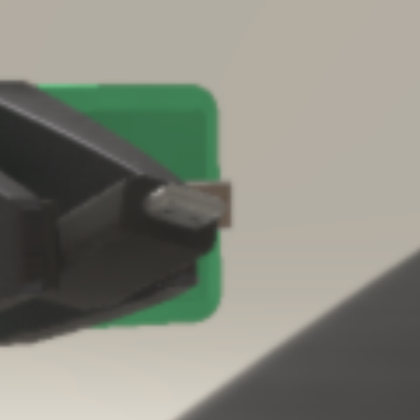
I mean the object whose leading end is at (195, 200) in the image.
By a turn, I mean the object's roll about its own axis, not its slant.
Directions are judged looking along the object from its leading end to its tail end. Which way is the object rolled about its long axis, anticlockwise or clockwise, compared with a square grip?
Clockwise
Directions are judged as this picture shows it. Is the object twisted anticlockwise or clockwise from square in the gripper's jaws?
Clockwise
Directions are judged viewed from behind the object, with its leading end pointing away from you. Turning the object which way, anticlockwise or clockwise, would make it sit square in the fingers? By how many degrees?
Clockwise, 17 deg
